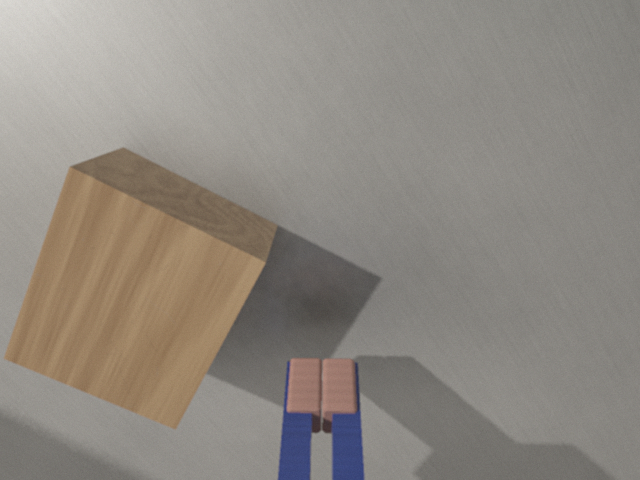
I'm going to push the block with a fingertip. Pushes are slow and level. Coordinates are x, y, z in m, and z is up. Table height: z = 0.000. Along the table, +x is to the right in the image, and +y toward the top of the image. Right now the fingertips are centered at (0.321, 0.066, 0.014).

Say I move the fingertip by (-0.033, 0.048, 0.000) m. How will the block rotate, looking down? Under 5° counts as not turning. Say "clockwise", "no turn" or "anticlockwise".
anticlockwise

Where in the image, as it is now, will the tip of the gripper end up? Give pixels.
(181, 195)

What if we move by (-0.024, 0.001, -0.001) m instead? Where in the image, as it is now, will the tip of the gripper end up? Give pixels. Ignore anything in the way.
(233, 366)
